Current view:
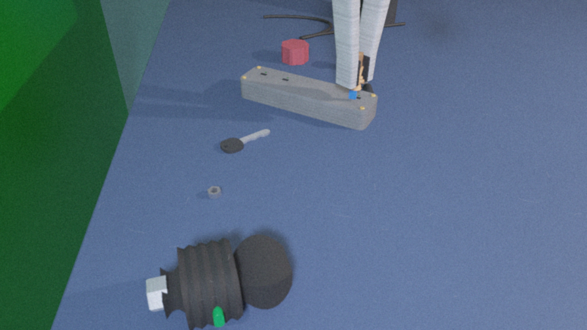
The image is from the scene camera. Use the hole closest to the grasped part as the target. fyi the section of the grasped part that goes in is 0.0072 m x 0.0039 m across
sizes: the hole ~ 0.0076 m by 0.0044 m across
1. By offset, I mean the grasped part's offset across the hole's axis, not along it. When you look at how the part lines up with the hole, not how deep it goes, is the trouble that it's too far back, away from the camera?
No

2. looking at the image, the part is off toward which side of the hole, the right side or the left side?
the left side
